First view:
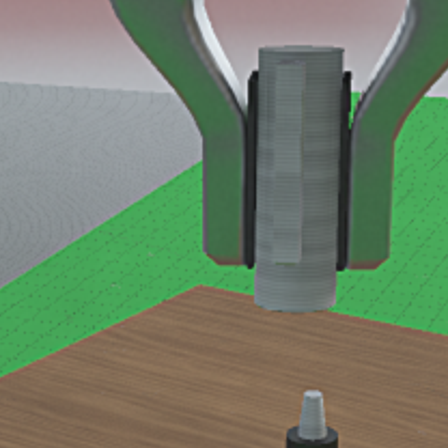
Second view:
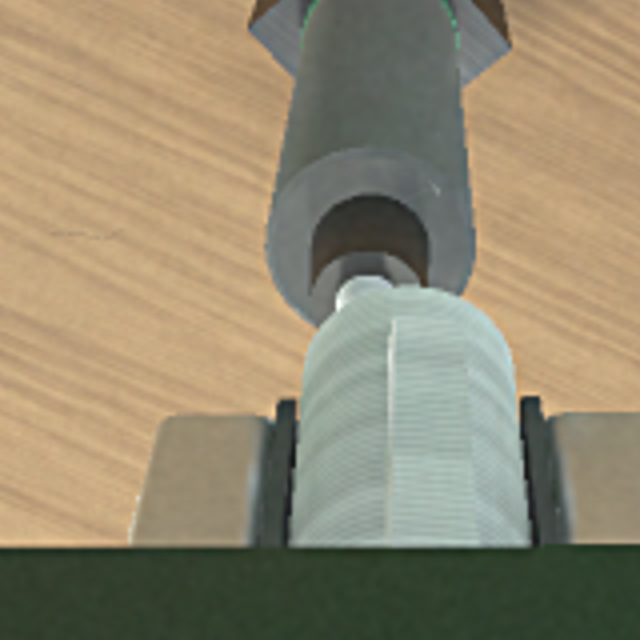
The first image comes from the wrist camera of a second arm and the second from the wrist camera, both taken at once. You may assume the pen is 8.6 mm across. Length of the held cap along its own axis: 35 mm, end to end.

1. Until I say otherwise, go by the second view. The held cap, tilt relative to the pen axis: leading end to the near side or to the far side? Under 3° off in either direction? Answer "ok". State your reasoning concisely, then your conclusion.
If it were straight, the held cap would be seen about 26° from end-on
It's seen about 31° from end-on
Its tail end leans 31 - 26 = 5° to the far side, so its leading end points to the near side
Answer: near side
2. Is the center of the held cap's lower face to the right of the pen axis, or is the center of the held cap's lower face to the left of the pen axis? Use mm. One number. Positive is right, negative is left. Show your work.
Leading end at (408, 376), pen at (366, 345)
Gap along the axis ≈ 15.8 mm
Pushed straight on, it lands at (407, 264)
Its miss has a component of 39.8 px right
Scale that way ≈ 15.91 px/mm
Offset = 39.8 / 15.91 = 2.5 mm
Answer: 2.5
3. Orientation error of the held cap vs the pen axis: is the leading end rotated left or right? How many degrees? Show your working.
Leading end at (408, 376)
10 mm back along its center line: (409, 480)
If it were straight, that would be at (408, 464)
The difference has a component of 0.9 px right
At about 20.15 px/mm, that's 0.9 / 20.15 = 0.0 mm
Its tail end leans asin(0.0 / 10) = 0° that way
Answer: 0°
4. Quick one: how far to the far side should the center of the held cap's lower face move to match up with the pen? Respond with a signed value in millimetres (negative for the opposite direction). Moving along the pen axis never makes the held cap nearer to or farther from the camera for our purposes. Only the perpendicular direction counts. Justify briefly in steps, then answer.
The second view: leading end at (408, 376), pen at (366, 345)
The first view: leading end at (294, 303), pen at (313, 393)
Let g be the gap along the axis, d the offset away from the second view's camera, and s the offset to the right in the second view
s ≈ 2.5 mm
In the second view it looks 1.6 mm out along the axis: 0.42 g + 0.91 d - 0.02 s = 1.6
In the first view it looks 12.6 mm out along the axis: 0.93 g + 0.38 d + 0.03 s = 12.6
Solving: g = 15.7 mm, d = -5.4 mm
Answer: 5.4
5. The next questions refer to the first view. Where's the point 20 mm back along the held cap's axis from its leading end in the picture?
(298, 161)
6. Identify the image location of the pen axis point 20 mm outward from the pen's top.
(316, 264)
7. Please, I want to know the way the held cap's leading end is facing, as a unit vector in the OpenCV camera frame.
[0.00, 0.96, 0.29]
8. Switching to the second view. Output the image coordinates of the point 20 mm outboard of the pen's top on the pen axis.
(359, 503)
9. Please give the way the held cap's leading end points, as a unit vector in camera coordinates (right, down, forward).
[0.00, -0.55, 0.83]
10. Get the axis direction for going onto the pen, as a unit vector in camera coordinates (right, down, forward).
[0.00, -0.47, 0.88]
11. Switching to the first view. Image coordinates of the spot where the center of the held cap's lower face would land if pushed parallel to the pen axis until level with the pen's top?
(292, 407)
